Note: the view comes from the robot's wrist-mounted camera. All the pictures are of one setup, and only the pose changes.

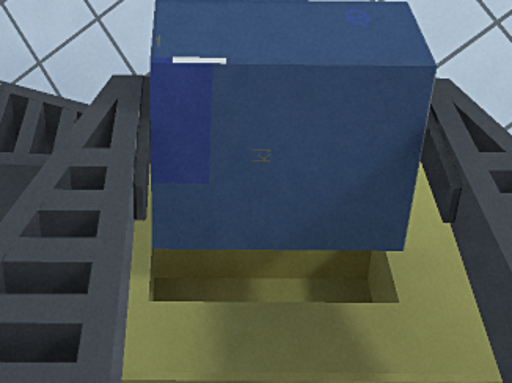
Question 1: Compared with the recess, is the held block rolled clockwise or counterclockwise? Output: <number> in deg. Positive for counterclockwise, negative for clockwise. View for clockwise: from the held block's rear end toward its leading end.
0
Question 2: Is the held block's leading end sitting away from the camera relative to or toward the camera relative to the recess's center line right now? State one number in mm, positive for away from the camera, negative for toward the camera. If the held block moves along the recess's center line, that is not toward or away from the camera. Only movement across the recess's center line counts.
0.0

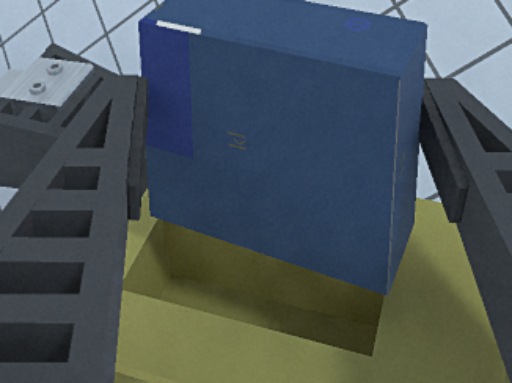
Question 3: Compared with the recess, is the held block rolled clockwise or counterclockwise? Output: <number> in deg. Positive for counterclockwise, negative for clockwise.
-6
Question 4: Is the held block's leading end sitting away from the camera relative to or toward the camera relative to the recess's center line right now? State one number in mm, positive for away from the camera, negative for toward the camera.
4.0

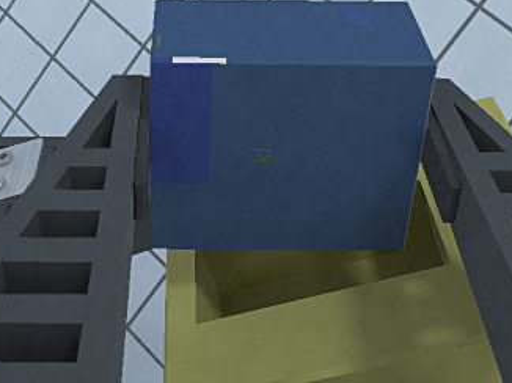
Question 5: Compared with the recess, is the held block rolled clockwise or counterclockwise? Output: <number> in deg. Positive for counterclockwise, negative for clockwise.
-1
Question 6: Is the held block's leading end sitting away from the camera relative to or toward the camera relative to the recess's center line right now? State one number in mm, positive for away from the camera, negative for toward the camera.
4.2

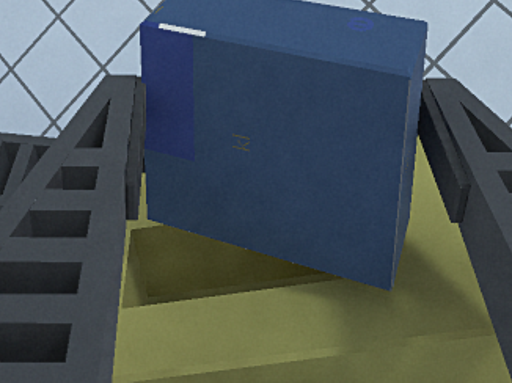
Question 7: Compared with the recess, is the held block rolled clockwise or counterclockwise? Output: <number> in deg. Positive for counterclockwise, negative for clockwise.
-23
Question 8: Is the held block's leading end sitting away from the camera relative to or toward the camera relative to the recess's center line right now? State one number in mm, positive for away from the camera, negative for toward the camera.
-1.3
